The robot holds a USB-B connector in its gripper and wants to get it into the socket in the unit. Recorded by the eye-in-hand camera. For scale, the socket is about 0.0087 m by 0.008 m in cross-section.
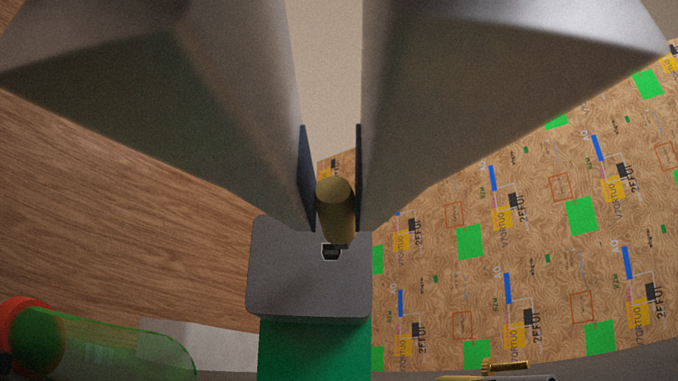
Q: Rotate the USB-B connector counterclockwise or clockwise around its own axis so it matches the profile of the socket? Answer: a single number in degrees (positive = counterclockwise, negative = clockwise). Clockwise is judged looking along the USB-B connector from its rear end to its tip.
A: -1
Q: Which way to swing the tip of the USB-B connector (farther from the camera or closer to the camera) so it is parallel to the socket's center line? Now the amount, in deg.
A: 2° farther
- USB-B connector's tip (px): (341,241)
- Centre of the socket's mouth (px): (331,251)
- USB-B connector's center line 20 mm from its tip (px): (338,223)
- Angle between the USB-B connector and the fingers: 4°
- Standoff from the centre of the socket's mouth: 14.5 mm
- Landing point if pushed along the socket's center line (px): (342,250)
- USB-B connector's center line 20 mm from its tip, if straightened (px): (339,225)
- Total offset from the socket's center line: 5.4 mm
